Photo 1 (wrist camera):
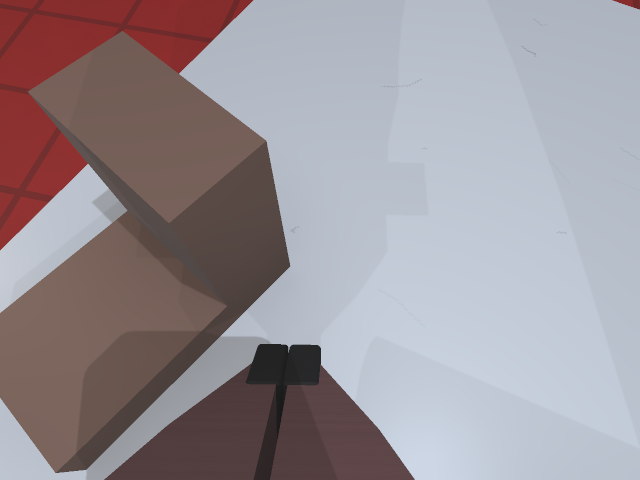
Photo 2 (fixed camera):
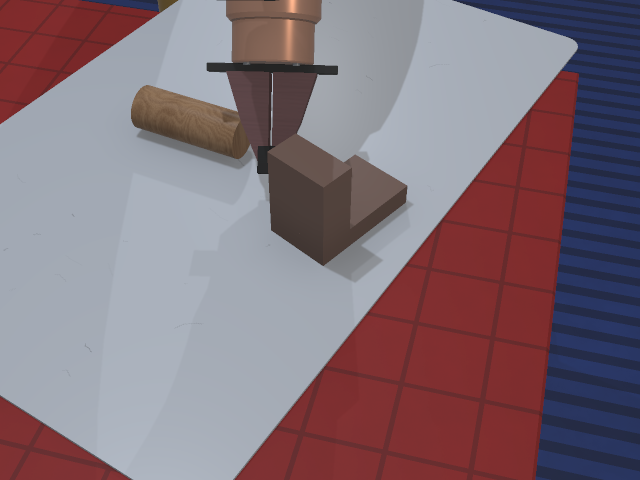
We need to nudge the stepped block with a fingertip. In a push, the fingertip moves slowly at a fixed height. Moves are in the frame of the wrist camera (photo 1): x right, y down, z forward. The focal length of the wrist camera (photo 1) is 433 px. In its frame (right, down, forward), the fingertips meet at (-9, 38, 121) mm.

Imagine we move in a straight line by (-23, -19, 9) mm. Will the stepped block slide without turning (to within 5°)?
Yes
